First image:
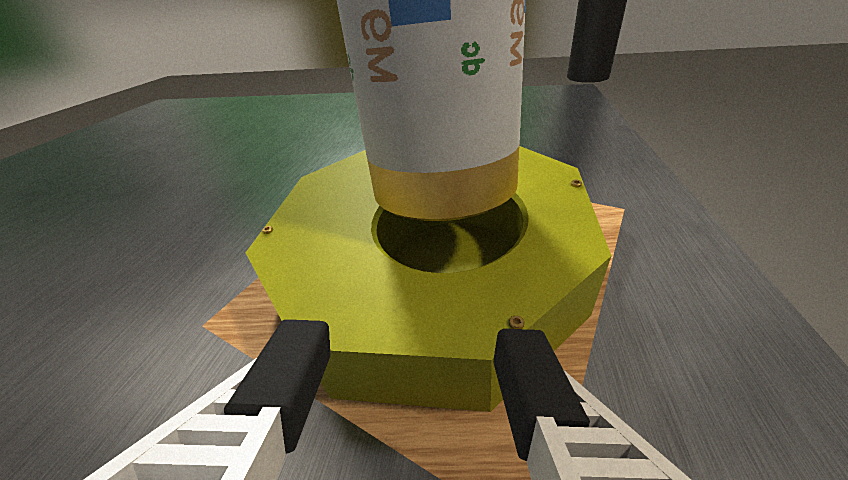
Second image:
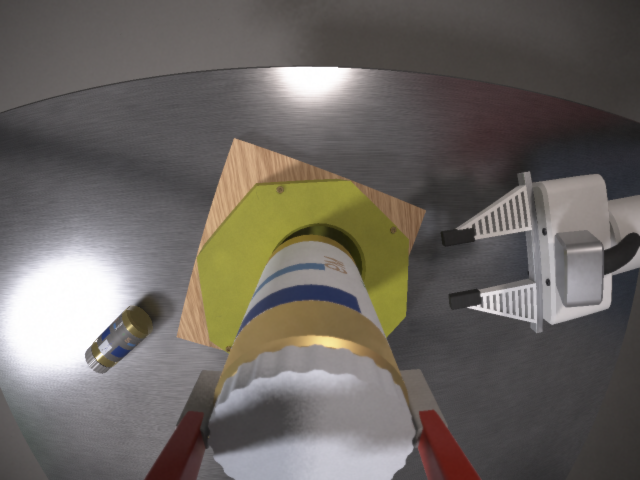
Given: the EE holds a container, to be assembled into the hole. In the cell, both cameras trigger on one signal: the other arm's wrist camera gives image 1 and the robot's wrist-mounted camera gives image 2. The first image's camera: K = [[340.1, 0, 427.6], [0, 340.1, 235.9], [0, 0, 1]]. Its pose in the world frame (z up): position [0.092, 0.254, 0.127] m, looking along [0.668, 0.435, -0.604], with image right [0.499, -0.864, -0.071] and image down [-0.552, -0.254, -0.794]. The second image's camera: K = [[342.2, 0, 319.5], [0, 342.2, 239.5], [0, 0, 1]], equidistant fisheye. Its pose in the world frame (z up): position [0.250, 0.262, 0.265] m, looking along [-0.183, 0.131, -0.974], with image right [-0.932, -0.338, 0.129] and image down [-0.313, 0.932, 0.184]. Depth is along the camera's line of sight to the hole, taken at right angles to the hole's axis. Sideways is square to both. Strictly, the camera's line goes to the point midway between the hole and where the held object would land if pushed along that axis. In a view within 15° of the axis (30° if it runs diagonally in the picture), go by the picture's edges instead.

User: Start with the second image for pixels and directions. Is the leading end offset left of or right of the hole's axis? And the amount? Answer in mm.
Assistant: 6.3 mm left
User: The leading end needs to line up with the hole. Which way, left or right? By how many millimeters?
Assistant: 6.3 mm right
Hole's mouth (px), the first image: (447,215)
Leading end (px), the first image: (445,189)
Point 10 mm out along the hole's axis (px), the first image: (446,197)
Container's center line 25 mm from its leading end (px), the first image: (440,132)
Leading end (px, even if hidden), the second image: (310,280)
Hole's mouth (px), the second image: (317,273)
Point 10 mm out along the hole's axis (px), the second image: (320,277)
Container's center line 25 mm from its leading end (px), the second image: (310,294)
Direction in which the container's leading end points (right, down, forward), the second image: [-0.02, -0.23, 0.97]
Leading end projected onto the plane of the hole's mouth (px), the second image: (308,275)
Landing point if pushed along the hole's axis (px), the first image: (446,206)
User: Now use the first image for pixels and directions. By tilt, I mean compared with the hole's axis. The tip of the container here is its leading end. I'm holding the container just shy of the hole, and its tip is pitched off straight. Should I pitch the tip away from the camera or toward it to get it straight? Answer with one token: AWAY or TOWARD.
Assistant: AWAY
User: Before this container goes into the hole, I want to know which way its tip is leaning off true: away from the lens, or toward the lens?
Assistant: Toward the lens
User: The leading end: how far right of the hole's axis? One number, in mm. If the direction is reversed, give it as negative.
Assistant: -0.2
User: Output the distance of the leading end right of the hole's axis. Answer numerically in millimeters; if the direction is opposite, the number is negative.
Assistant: -0.2
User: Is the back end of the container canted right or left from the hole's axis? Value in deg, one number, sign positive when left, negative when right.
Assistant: -1
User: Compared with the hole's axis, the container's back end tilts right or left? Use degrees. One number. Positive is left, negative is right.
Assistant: -1
